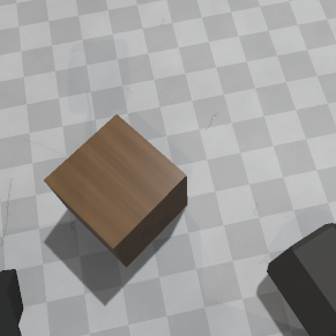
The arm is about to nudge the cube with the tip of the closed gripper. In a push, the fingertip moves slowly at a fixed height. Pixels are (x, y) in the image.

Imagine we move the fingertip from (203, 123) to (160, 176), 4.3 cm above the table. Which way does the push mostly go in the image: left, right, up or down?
down

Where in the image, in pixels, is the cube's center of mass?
(121, 193)

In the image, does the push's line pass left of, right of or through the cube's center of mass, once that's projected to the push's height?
Right of it

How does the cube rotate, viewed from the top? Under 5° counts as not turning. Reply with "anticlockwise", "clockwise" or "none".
clockwise
